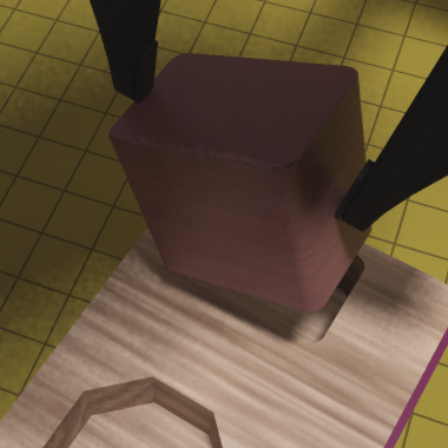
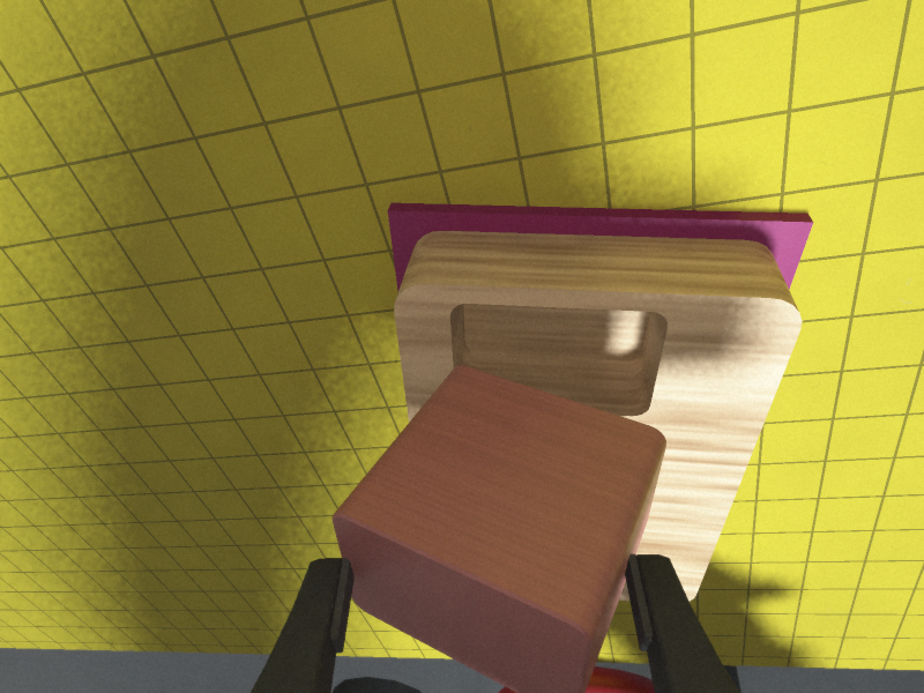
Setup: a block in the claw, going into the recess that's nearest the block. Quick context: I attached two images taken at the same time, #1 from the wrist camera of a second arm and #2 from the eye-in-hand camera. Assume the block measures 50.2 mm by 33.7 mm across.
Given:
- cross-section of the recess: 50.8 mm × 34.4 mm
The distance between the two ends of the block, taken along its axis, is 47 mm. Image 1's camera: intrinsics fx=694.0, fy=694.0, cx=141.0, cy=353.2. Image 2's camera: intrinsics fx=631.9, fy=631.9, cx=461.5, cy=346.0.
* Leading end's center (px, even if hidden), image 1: (264, 246)
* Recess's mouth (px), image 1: (268, 264)
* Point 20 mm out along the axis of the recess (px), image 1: (278, 227)
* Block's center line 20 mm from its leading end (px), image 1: (249, 192)
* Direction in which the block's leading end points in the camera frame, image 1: [0.32, 0.57, 0.76]
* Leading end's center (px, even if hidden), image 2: (549, 445)
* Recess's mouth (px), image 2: (553, 362)
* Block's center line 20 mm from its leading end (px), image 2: (513, 509)
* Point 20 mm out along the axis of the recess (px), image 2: (552, 421)
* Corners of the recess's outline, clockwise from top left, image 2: (449, 302), (670, 312), (647, 417), (455, 404)
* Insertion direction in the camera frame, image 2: [0.13, -0.64, 0.75]
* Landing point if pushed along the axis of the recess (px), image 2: (551, 385)
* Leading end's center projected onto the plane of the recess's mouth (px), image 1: (255, 283)
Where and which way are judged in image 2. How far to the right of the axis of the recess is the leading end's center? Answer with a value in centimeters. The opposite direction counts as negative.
-0.05
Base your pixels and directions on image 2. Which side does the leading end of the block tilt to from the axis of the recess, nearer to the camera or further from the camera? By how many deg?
3° further
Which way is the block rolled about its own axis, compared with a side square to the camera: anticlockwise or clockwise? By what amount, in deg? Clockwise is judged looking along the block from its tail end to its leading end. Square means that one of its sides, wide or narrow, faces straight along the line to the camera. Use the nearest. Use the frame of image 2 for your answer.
16° anticlockwise
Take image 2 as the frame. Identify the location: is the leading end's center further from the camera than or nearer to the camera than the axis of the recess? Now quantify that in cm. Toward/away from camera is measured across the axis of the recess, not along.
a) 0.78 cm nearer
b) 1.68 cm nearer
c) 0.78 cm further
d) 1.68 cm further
c
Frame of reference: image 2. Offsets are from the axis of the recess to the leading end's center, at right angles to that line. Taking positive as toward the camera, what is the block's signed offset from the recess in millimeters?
-7.8 mm
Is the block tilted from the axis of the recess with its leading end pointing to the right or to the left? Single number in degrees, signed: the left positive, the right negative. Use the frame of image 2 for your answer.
-21
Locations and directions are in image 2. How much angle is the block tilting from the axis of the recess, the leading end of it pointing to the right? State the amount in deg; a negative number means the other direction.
+21
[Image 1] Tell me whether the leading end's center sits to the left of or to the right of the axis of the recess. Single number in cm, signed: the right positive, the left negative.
-0.26
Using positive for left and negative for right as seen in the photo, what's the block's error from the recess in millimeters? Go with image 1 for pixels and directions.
+2.6 mm
